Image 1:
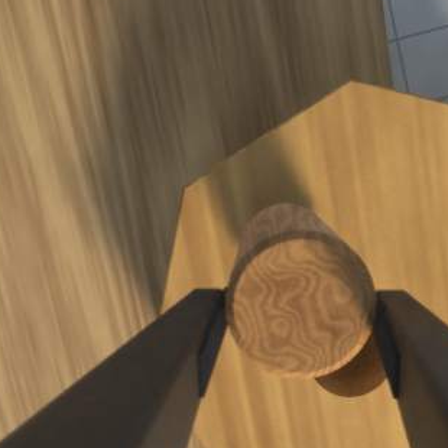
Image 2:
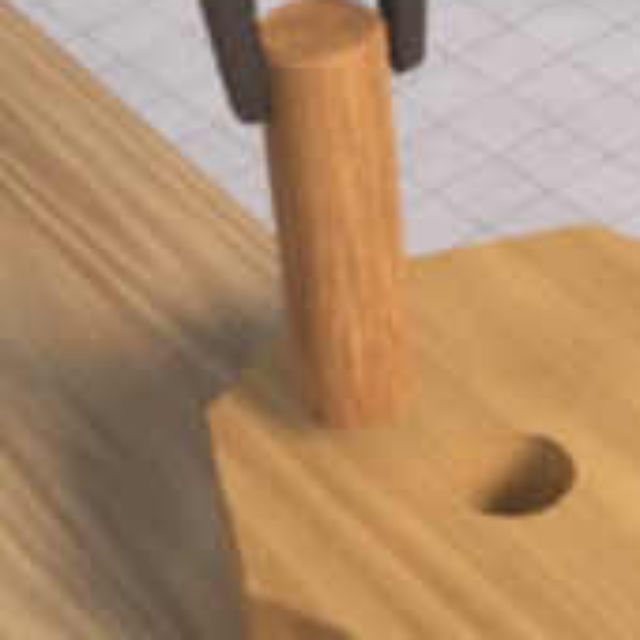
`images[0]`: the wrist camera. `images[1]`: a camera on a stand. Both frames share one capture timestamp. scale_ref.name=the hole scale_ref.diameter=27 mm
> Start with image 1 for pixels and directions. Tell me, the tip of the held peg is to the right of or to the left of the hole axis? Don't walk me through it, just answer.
Left

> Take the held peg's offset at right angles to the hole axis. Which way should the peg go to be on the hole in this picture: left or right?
right

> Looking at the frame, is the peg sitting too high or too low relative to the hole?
Too high

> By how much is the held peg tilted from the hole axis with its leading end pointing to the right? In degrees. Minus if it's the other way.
-1

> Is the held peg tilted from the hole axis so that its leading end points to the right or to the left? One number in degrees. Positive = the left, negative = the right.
1

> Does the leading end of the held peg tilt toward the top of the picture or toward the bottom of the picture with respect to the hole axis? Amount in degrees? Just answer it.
Down, 2°

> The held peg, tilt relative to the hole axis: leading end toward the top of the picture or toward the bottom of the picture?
Down
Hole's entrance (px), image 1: (350, 356)
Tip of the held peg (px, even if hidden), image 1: (285, 248)
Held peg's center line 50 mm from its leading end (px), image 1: (292, 272)
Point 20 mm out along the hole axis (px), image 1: (356, 377)
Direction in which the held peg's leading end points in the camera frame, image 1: [-0.05, -0.20, 0.98]
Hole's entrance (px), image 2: (512, 474)
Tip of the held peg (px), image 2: (357, 395)
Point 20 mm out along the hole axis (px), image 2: (507, 403)
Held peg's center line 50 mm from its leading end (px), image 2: (336, 206)
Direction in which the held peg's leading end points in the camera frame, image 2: [0.07, 0.77, 0.64]
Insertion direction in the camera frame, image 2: [0.07, 0.73, 0.67]
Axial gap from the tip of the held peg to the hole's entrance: 5 mm
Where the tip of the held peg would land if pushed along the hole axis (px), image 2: (359, 411)
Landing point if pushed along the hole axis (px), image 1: (285, 246)
